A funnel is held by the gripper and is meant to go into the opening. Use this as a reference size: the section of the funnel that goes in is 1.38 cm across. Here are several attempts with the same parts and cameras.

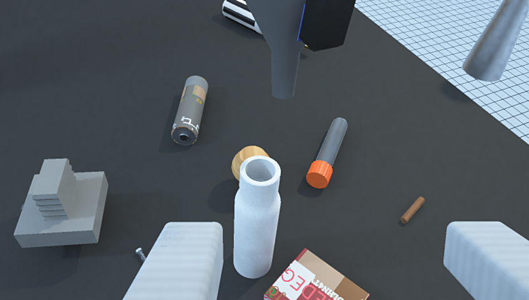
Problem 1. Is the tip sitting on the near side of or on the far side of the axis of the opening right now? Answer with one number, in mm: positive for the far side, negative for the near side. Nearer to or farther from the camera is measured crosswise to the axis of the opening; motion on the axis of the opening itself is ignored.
25

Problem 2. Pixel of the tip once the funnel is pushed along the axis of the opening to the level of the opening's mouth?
[277, 136]

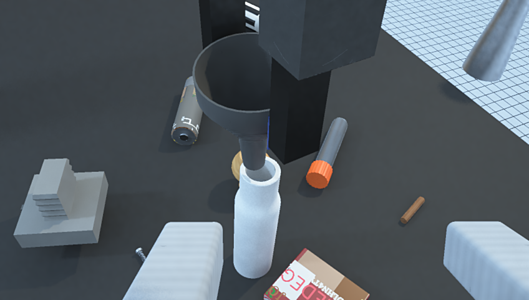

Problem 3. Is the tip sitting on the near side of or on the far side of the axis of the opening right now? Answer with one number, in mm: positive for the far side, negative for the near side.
-2

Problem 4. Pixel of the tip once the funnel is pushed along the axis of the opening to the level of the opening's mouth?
[253, 172]

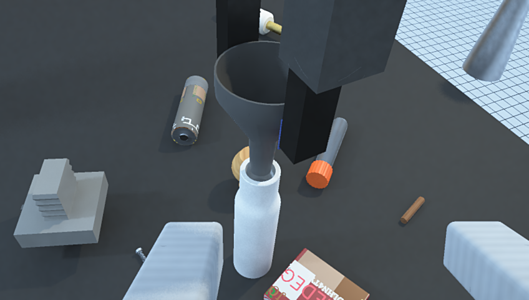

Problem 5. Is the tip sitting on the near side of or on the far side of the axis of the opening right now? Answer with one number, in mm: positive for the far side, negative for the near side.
0

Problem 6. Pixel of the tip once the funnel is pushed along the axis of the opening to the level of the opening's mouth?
[260, 169]

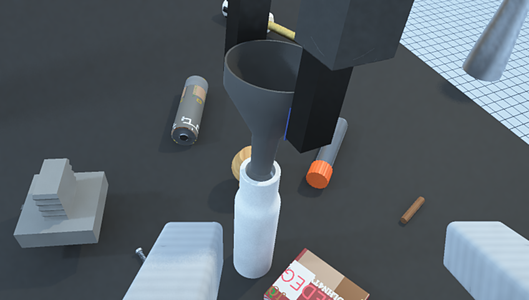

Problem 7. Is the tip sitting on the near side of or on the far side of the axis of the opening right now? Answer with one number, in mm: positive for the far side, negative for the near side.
1

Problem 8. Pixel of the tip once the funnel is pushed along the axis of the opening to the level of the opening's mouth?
[260, 169]

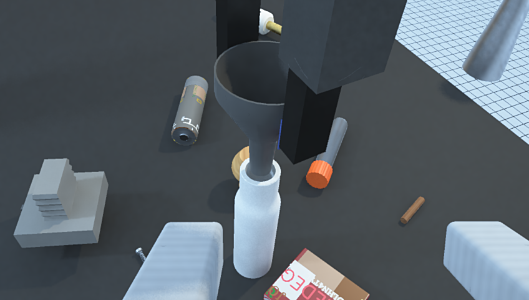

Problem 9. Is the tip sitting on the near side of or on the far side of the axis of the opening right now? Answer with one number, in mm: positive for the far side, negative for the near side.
0

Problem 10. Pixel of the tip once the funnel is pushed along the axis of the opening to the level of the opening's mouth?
[260, 170]

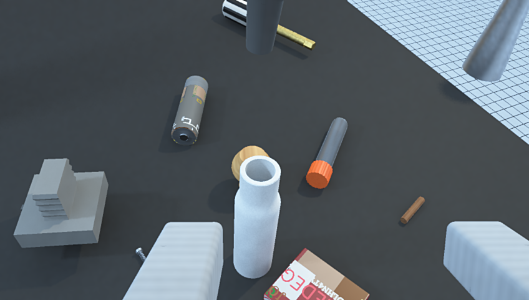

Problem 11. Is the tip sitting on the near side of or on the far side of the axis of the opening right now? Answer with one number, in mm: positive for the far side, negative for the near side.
8

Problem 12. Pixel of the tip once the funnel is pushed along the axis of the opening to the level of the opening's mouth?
[252, 157]

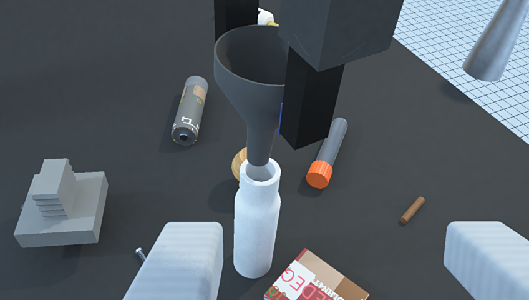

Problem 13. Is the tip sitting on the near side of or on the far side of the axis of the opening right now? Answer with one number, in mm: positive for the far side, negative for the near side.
-1

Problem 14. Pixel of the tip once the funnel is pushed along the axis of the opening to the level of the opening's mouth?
[256, 171]
